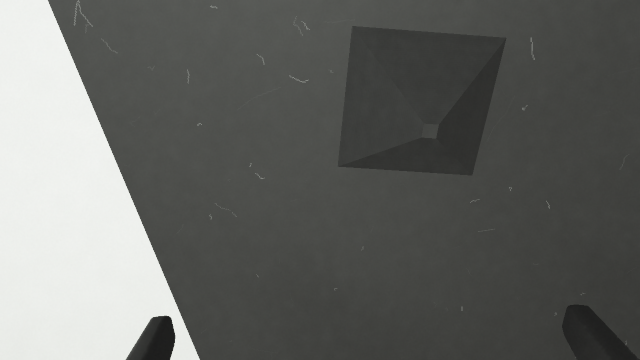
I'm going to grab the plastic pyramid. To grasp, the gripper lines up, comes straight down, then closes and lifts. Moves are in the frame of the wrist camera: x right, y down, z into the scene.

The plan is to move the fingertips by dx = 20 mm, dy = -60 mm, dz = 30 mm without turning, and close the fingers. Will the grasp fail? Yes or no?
Yes

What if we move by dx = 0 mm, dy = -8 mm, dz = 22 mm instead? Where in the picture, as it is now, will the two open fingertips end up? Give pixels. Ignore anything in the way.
[195, 279] and [528, 269]
